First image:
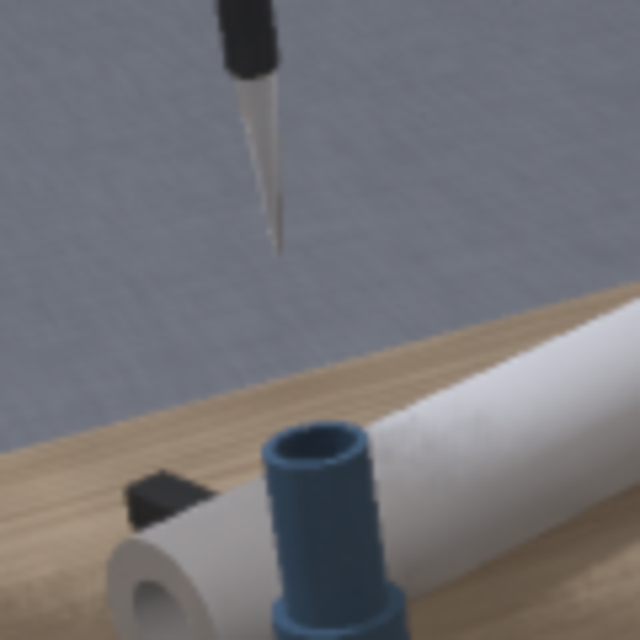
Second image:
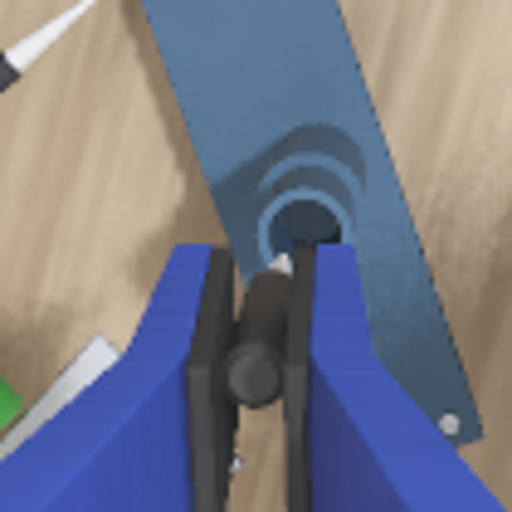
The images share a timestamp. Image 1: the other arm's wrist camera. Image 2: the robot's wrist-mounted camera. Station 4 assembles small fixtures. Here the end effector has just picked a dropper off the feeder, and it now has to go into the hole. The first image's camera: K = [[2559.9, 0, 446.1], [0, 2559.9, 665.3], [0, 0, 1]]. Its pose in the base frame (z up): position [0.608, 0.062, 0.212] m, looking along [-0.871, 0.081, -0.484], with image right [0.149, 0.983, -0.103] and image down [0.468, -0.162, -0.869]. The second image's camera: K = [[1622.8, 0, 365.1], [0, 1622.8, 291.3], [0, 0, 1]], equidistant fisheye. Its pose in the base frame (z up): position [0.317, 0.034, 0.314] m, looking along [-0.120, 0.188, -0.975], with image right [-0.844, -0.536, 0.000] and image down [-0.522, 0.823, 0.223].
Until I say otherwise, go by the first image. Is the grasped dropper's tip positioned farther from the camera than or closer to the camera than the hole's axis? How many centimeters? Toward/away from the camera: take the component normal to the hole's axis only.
0.29 cm closer

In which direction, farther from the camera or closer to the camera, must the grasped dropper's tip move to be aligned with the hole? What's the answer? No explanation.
Farther
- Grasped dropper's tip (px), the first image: (279, 253)
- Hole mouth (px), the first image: (315, 443)
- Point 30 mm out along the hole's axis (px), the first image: (284, 224)
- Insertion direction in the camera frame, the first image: [0.10, 0.87, 0.48]
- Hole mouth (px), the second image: (304, 235)
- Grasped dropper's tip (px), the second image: (283, 256)
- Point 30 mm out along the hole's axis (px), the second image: (296, 279)
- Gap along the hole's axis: 2.74 cm
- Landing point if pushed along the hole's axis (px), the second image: (292, 218)
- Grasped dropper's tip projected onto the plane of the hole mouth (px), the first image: (308, 454)
